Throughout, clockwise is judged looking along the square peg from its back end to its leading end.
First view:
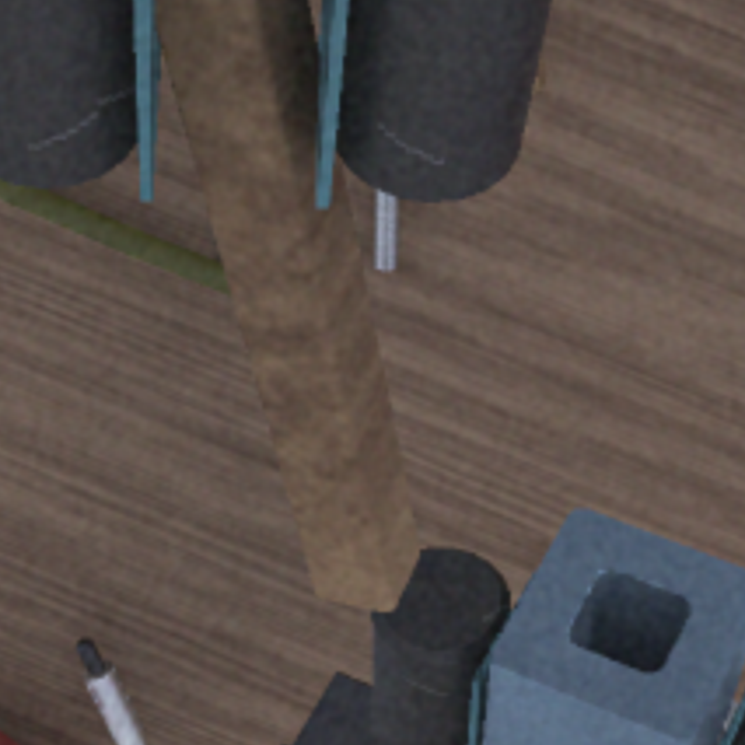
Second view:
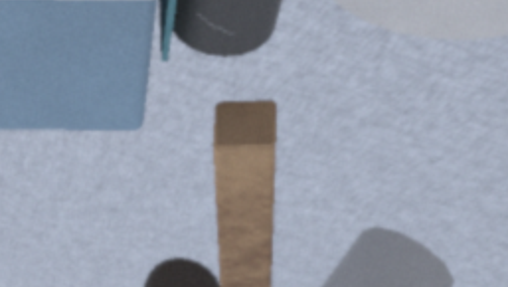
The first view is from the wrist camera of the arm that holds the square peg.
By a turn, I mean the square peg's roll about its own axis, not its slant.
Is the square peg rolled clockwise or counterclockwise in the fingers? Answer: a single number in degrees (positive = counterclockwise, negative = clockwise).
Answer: -23
